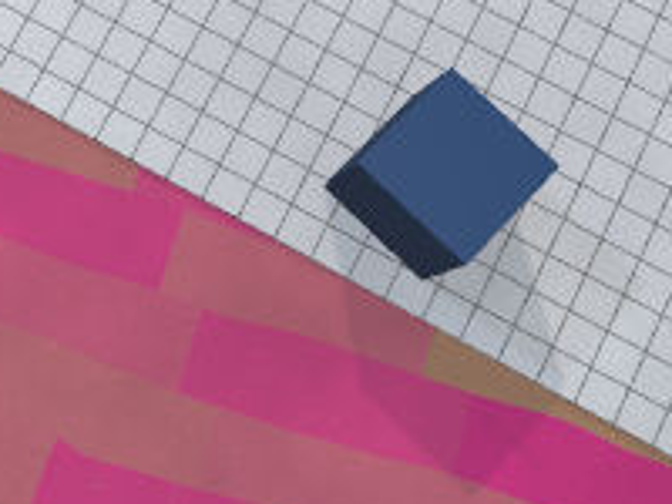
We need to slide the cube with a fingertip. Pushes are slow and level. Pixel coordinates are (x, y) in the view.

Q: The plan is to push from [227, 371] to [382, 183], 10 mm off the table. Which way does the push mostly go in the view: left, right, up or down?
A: up

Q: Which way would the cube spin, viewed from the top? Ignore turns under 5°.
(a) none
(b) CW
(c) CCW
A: b
